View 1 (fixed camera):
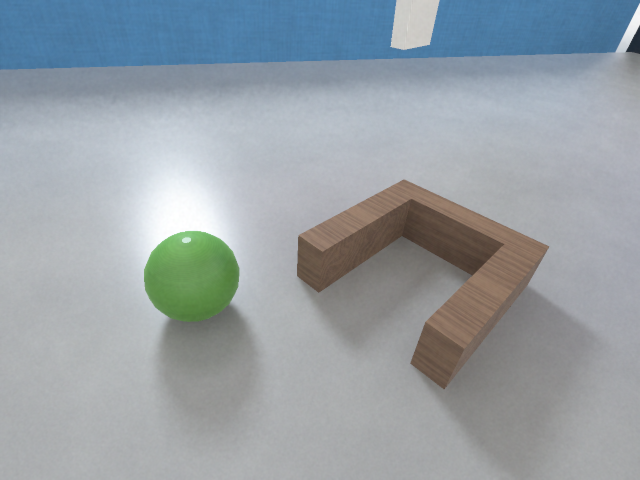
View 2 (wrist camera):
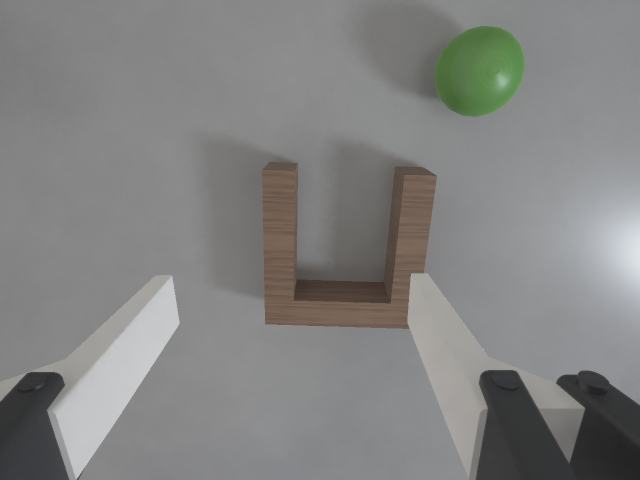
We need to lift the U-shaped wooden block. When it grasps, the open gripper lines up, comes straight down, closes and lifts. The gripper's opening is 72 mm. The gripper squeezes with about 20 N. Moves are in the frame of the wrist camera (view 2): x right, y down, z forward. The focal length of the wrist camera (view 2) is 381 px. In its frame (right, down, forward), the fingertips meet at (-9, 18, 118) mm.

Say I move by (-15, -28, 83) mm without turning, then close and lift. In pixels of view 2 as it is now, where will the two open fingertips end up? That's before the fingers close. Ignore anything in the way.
(206, 222) and (343, 221)

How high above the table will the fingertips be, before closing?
24 mm

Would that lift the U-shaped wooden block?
Yes.

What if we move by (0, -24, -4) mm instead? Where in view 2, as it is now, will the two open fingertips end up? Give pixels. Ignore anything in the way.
(171, 221) and (411, 219)

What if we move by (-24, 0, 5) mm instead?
(109, 297) and (331, 296)

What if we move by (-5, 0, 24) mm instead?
(186, 290) and (380, 288)

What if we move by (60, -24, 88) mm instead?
(348, 231) and (481, 229)

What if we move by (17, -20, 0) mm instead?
(231, 236) and (464, 235)

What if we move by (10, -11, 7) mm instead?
(213, 263) and (433, 262)

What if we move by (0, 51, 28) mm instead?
(203, 420) and (391, 420)

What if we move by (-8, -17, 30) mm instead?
(184, 245) and (369, 243)
